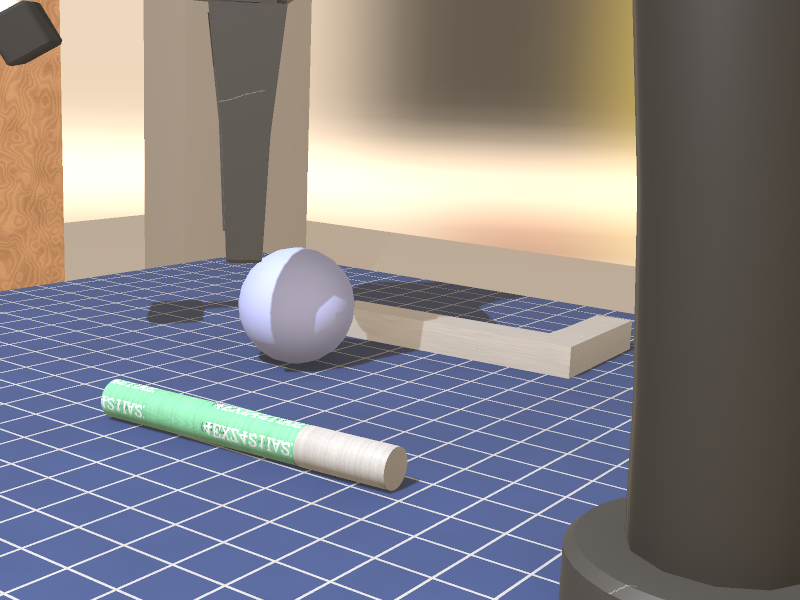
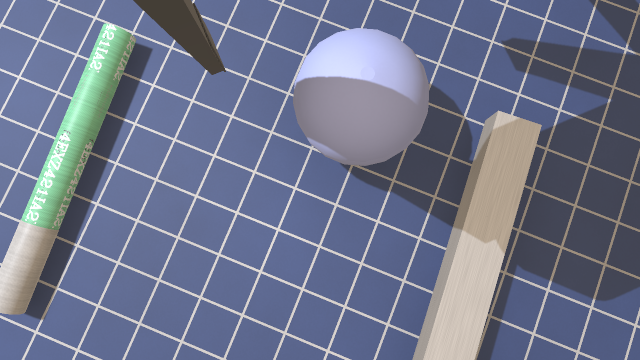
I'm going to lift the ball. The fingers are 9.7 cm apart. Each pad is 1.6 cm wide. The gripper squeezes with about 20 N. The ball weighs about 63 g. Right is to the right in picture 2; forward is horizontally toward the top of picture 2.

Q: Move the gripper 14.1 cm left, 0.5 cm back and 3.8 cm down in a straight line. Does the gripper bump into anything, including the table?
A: No
